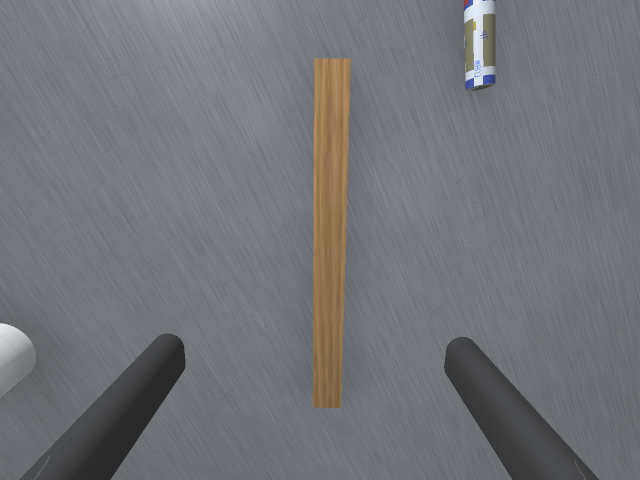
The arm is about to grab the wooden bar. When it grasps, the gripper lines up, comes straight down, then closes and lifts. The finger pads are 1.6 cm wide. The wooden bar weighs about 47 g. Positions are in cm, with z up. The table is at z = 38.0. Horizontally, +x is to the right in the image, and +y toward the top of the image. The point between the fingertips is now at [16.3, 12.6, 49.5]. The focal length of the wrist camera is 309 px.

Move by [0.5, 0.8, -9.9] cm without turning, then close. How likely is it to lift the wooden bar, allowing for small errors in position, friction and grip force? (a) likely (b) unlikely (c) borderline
c

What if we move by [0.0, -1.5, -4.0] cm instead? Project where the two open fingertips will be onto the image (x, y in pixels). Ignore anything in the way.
[223, 334] and [408, 336]

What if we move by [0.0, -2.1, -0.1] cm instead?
[191, 406] and [438, 408]
